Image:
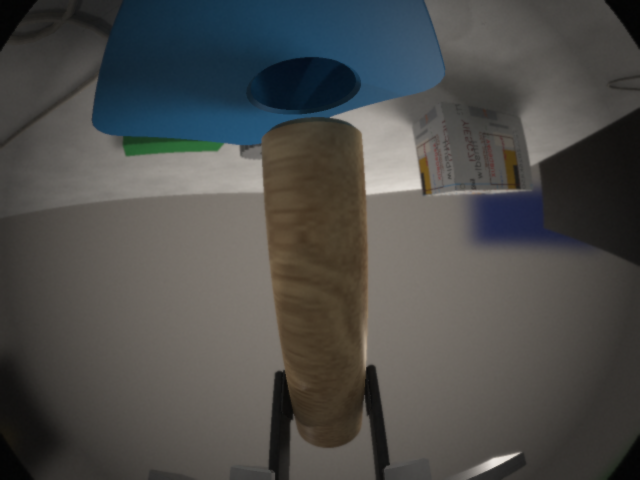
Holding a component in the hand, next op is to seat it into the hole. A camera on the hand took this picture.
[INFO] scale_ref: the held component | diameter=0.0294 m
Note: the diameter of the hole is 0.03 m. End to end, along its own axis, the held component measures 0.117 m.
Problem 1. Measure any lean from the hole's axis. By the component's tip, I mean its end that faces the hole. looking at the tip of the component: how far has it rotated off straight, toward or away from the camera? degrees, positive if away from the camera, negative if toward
-3°

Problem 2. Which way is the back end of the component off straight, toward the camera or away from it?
Away from the camera, by 3°.

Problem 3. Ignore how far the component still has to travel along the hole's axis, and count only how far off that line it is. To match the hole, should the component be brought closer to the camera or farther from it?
Closer

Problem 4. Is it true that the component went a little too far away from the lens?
Yes

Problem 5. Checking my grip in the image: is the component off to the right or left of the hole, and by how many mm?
Right, 0.8 mm

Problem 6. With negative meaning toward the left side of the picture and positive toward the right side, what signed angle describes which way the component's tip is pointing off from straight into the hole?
+3°
